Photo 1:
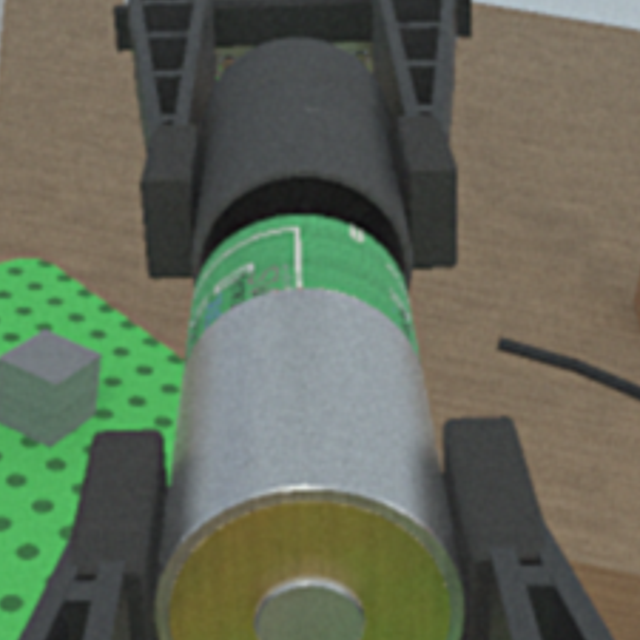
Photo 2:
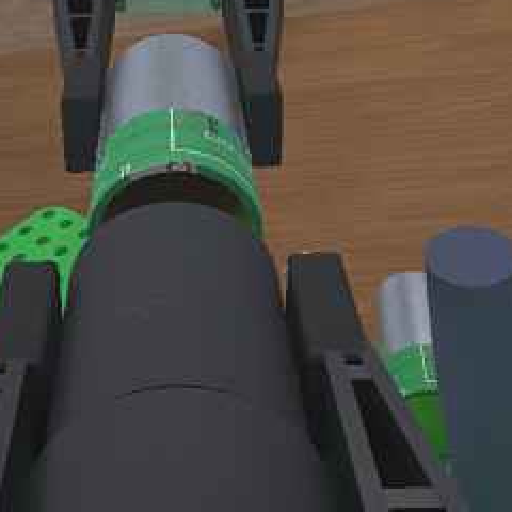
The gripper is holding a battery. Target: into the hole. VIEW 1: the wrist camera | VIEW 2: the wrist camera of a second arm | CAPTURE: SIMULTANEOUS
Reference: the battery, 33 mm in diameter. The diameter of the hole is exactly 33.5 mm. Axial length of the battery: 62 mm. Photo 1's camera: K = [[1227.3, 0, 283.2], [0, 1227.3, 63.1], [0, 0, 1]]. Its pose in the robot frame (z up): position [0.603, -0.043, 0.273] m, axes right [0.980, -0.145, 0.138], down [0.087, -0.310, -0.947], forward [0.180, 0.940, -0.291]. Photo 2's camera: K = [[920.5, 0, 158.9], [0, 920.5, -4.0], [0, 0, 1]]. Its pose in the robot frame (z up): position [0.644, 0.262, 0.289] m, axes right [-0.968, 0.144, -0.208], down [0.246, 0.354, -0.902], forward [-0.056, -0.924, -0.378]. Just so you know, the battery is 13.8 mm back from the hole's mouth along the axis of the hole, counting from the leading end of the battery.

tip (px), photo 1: (300, 312)
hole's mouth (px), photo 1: (302, 269)
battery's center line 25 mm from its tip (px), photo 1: (303, 411)
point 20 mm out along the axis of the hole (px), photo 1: (304, 336)
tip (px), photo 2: (175, 241)
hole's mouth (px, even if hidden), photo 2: (173, 291)
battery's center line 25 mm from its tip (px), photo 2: (173, 170)
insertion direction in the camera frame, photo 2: [0.00, 0.34, -0.94]
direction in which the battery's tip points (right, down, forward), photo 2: [0.00, 0.34, -0.94]
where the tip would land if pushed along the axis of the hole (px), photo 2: (177, 288)
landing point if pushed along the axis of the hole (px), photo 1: (298, 267)
